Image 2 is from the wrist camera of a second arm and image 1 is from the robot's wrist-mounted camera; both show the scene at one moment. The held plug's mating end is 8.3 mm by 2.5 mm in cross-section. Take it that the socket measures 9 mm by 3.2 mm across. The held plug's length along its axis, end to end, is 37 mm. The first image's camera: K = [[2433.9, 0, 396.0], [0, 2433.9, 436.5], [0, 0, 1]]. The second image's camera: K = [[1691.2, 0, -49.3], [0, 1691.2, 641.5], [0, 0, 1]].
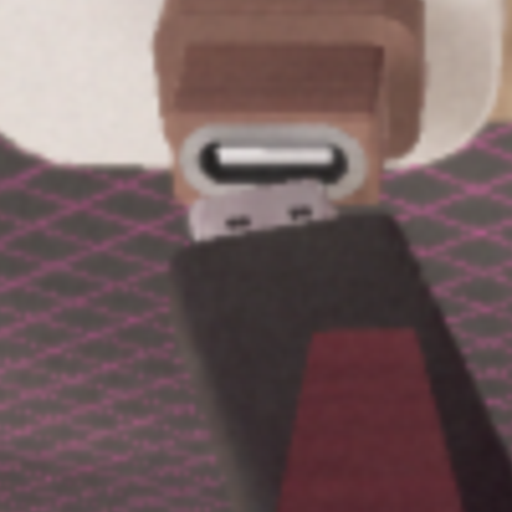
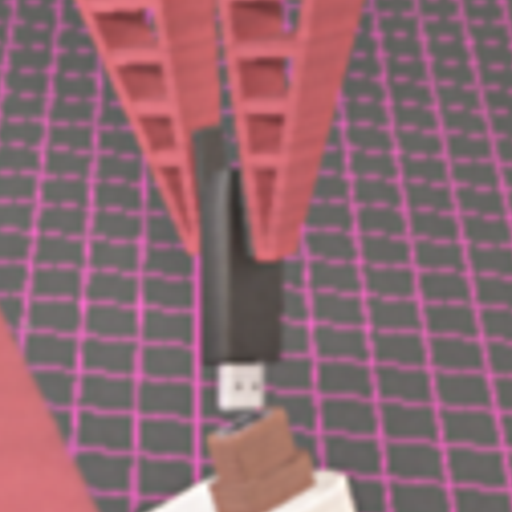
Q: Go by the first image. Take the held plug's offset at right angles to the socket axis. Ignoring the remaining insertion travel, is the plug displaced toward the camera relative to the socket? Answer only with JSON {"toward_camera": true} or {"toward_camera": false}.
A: {"toward_camera": false}
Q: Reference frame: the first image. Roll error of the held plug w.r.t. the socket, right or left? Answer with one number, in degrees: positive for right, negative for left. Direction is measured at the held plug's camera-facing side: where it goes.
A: 2
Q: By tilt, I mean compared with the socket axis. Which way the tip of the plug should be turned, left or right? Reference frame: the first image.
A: It should be turned to the right.
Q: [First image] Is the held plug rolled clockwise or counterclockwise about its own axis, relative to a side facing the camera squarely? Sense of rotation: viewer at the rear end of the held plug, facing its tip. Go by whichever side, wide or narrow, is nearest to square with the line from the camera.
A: clockwise
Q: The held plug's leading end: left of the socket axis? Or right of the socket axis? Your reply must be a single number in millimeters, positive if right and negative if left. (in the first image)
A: -0.5
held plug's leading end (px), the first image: (257, 203)
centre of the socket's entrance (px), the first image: (273, 162)
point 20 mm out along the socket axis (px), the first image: (231, 373)
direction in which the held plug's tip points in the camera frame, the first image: [-0.27, -0.63, 0.73]
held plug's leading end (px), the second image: (241, 407)
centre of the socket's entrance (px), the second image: (244, 422)
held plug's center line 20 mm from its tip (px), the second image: (241, 280)
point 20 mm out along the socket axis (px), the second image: (212, 304)
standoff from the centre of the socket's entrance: 2.9 mm
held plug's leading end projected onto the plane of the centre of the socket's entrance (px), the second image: (246, 424)
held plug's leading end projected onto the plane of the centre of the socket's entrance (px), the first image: (262, 175)
